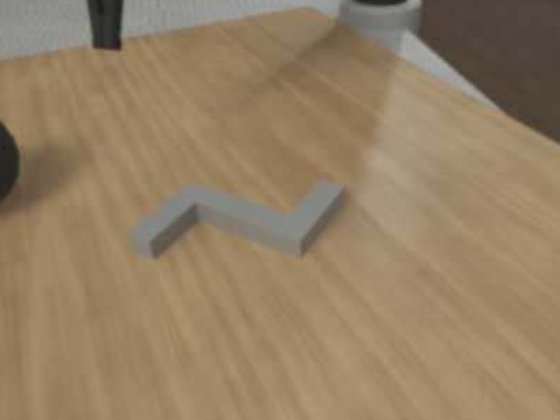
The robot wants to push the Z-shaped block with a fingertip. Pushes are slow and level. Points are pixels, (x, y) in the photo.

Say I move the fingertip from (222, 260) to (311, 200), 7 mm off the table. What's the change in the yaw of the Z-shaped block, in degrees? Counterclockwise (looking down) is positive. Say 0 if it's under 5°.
36

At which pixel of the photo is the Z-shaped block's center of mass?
(242, 217)

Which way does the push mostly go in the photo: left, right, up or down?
right
